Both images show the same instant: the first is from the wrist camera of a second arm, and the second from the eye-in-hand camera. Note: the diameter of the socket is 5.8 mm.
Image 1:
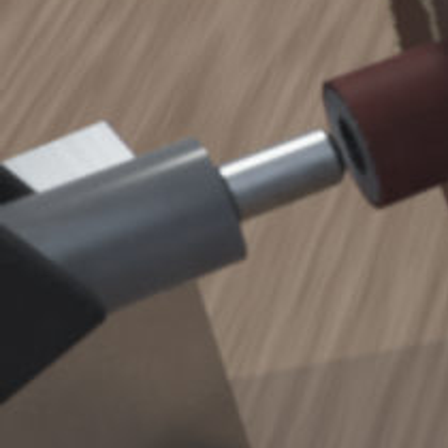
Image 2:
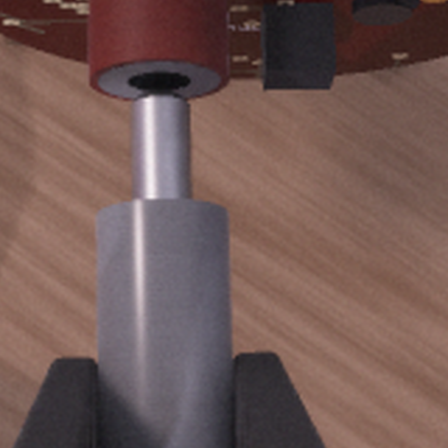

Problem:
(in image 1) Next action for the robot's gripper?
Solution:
It's lined up and straight, so guide it straight in.

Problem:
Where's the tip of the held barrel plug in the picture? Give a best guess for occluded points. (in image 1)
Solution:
[337, 152]

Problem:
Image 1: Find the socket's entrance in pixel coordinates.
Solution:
[352, 145]

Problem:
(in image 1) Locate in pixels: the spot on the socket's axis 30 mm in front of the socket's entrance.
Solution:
[13, 274]

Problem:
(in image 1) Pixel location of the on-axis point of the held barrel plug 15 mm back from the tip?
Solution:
[173, 215]

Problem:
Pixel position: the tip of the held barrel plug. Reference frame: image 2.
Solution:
[159, 97]

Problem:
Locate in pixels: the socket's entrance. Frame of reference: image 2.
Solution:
[159, 81]

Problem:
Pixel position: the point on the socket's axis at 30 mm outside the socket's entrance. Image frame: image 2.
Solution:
[166, 411]

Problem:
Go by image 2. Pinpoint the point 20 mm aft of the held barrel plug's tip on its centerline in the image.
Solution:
[164, 314]

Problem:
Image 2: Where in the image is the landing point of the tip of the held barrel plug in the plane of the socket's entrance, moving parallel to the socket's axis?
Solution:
[159, 81]

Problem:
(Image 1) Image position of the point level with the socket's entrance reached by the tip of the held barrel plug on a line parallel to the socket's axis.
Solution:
[352, 147]

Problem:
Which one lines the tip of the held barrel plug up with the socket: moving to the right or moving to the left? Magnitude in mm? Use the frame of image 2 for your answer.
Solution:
0.0 mm
